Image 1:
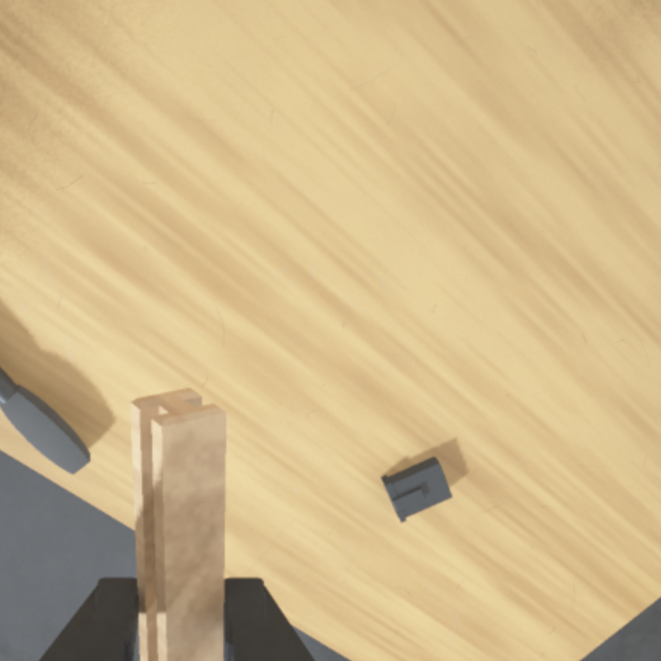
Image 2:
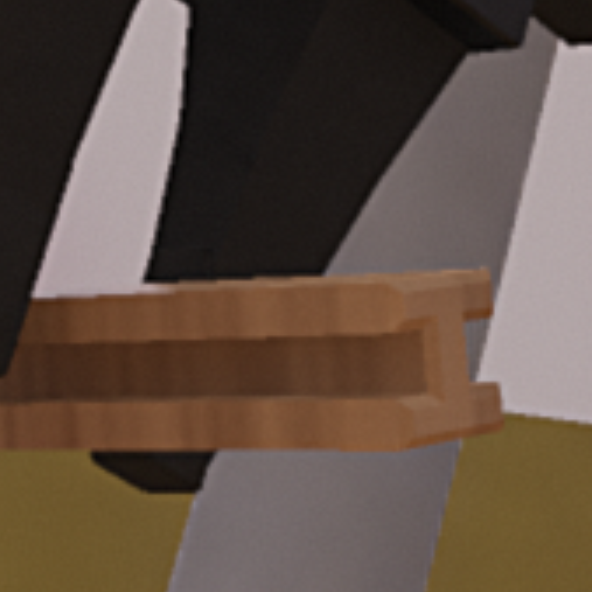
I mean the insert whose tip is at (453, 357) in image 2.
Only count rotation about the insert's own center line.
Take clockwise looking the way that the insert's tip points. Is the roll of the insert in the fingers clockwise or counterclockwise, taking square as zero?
clockwise
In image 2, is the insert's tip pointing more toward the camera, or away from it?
toward
